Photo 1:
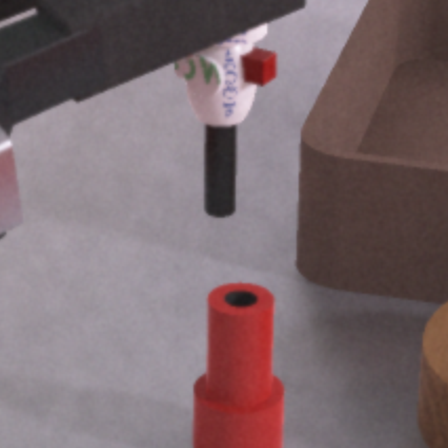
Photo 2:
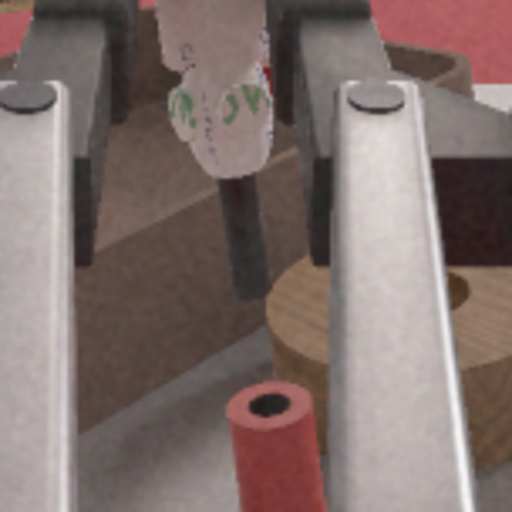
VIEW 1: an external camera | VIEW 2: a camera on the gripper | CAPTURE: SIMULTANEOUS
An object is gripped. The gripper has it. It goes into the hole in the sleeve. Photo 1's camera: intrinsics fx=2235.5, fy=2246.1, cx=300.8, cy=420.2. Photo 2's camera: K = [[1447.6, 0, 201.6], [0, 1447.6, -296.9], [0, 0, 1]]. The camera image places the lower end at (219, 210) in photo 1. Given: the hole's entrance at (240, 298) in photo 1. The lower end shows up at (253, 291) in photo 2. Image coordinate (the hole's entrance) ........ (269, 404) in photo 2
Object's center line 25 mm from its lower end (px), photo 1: (221, 50)
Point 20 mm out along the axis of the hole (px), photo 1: (243, 178)
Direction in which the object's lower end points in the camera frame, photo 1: [-0.03, 0.85, 0.53]
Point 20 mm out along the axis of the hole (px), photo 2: (248, 241)
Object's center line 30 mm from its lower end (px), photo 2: (217, 38)
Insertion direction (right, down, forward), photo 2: [0.13, 0.99, 0.06]
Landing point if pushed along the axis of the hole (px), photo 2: (270, 423)
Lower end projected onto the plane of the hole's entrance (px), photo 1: (218, 305)
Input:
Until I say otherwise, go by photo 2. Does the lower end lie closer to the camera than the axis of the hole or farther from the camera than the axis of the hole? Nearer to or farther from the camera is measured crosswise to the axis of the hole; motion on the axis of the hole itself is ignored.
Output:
Closer
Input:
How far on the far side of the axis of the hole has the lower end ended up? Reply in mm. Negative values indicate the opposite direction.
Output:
-4
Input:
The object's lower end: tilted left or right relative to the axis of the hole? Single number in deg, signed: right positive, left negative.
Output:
1
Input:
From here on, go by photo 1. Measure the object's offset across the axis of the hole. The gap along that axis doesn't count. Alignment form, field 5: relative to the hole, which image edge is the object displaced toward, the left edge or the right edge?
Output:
Left edge
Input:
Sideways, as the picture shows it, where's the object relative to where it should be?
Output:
Too far left
